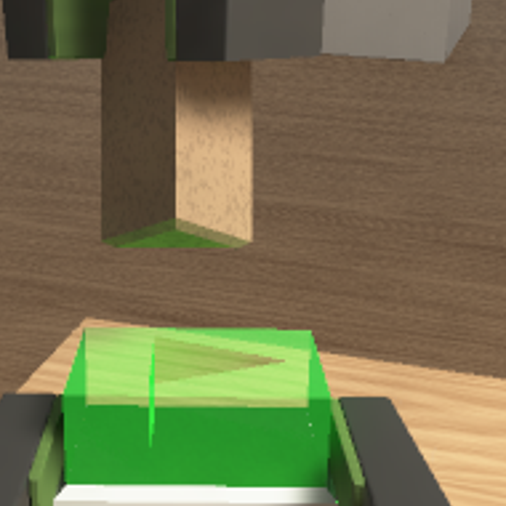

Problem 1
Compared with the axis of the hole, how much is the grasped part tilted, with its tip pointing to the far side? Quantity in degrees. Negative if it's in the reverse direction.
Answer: -21
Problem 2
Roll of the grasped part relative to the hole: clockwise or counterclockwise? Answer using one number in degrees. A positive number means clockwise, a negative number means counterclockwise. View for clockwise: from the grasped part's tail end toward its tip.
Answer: -31
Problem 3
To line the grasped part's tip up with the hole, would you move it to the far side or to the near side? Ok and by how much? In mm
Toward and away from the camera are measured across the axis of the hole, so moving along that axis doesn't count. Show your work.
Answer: Tip at (176, 242), hole at (197, 359)
Gap along the axis ≈ 15.1 mm
Pushed straight in, it lands at (175, 350)
Its miss has a component of 9.3 px to the far side
Scale that way ≈ 2.19 px/mm
Offset = 9.3 / 2.19 = 4.2 mm
So: near side, 4.2 mm
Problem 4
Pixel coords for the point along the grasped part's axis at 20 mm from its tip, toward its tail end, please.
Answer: (176, 91)
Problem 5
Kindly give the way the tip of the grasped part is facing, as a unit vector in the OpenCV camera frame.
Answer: [0.00, 1.00, 0.05]
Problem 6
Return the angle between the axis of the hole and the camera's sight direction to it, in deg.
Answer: 72 degrees
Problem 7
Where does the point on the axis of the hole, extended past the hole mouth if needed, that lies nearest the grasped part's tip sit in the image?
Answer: (199, 249)
